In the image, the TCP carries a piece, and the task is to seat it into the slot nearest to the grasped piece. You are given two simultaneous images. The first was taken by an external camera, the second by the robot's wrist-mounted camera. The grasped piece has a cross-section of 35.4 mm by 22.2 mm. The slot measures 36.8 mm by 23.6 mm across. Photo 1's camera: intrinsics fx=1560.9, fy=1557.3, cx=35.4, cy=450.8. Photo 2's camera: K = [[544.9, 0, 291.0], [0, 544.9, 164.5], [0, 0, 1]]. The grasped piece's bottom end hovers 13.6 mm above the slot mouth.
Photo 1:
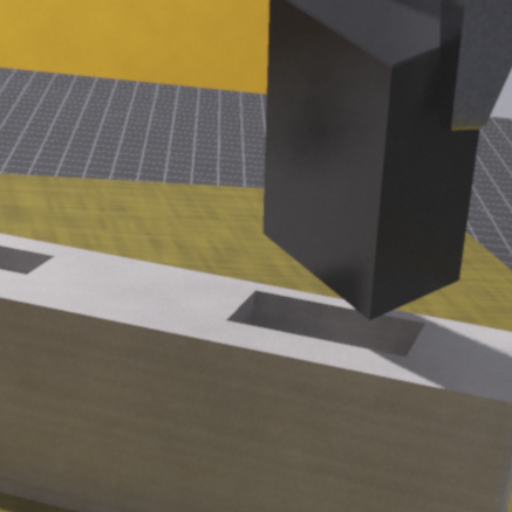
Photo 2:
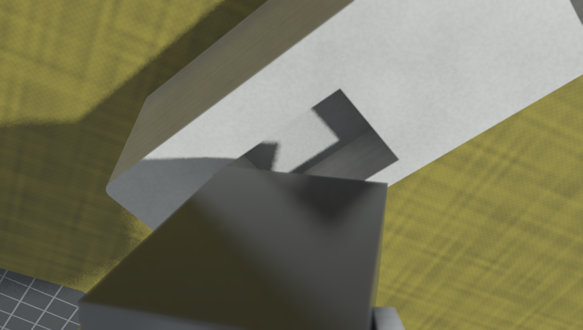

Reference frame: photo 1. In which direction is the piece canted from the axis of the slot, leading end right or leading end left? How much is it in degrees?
4° right

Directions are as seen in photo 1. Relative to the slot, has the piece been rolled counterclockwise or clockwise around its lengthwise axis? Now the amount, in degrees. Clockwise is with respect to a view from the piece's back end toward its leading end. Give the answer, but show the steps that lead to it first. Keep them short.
Across its leading end, its midline runs from (315, 276) to (400, 240)
Matched to the slot, that would run from (345, 288) to (370, 228)
So it's rolled about 38° clockwise
So: 38° clockwise

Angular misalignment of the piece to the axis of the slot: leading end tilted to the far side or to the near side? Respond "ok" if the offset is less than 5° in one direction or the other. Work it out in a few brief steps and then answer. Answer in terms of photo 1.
If it were straight, the piece would be seen about 74° from end-on
It's seen about 54° from end-on
Its back end leans 74 - 54 = 20° to the near side, so its leading end points to the far side
So: Far side

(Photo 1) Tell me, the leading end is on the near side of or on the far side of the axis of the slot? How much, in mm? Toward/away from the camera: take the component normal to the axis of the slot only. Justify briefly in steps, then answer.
Photo 1: leading end at (358, 258), slot at (327, 321)
Photo 2: leading end at (301, 221), slot at (305, 167)
Let g be the gap along the axis, d the offset away from photo 1's camera, and s the offset to the right in photo 1
s ≈ 4.1 mm
In photo 1 it looks 13.7 mm out along the axis: 0.95 g + 0.31 d = 13.7
In photo 2 it looks -1.1 mm across the axis (right is positive): 0.71 d - 0.7 s = -1.1
Solving: g = 13.6 mm, d = 2.5 mm
So: 2.5 mm to the far side

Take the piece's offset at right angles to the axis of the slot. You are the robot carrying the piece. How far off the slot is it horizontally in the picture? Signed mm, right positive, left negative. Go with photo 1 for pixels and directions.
+4.1 mm

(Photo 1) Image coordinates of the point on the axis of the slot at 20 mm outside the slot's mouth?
(342, 228)

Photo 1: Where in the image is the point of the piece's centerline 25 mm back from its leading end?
(366, 153)

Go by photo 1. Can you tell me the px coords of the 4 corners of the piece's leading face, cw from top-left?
(265, 235), (348, 200), (456, 281), (369, 320)

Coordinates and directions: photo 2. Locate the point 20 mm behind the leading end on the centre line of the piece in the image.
(280, 264)

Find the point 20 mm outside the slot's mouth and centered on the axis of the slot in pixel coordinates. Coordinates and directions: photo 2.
(307, 224)

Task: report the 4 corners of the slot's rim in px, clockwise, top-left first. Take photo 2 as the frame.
(212, 174), (340, 88), (399, 159), (276, 233)

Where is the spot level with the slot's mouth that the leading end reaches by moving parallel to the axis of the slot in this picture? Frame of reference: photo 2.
(301, 183)

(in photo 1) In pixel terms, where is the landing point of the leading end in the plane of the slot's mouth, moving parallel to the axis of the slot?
(347, 321)

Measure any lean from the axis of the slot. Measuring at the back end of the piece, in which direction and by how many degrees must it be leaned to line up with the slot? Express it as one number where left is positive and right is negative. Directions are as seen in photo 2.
-12°

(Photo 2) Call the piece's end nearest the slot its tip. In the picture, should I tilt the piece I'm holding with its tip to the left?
Yes
